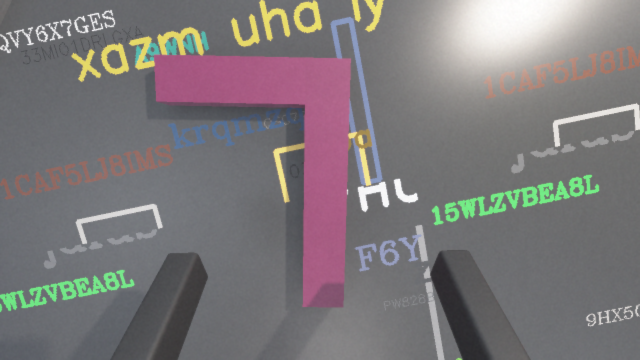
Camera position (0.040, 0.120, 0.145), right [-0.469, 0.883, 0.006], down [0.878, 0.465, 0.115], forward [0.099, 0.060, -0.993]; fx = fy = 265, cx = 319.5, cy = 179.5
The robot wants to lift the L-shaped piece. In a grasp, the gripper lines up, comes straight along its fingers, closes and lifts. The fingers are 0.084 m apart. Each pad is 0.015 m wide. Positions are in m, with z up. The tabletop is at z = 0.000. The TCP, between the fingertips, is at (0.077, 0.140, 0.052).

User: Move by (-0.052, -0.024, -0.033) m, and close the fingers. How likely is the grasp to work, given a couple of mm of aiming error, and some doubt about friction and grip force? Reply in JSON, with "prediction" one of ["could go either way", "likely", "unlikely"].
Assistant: {"prediction": "unlikely"}
